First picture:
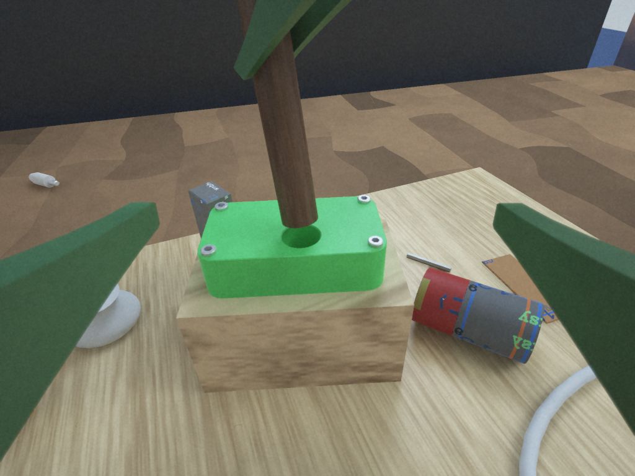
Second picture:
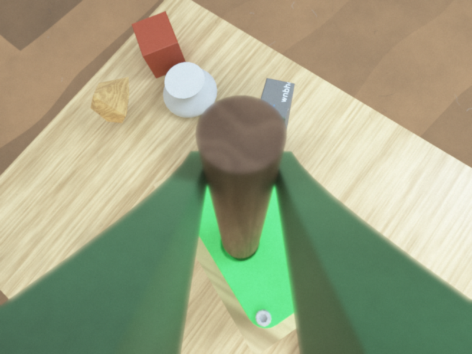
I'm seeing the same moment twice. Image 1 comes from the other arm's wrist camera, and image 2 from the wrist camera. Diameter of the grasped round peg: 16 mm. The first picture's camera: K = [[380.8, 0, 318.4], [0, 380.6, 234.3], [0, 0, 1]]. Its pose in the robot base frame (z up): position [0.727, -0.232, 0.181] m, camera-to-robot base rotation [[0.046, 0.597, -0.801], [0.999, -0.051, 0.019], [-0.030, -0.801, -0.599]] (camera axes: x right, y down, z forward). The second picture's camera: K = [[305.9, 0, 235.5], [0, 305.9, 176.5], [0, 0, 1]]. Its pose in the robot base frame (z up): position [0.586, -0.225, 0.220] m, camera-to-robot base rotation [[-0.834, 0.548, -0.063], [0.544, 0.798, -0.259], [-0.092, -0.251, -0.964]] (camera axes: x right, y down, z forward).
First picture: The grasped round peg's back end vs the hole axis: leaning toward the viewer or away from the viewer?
Away
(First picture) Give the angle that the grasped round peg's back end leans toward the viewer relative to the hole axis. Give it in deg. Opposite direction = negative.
-9
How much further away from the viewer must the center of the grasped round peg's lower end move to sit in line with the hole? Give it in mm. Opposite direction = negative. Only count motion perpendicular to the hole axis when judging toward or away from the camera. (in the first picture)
-1
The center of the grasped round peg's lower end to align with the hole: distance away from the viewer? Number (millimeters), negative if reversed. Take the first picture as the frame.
-1
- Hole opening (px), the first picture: (300, 235)
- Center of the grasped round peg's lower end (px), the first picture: (300, 219)
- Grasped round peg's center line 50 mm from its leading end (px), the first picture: (278, 100)
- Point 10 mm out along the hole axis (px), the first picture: (299, 216)
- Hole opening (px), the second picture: (239, 241)
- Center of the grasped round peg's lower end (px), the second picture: (240, 239)
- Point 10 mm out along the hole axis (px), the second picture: (237, 240)
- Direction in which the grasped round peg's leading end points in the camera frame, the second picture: [0.01, 0.41, 0.91]
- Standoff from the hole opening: 8 mm
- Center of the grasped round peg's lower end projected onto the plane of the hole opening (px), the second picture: (241, 240)
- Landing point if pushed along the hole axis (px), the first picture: (301, 233)
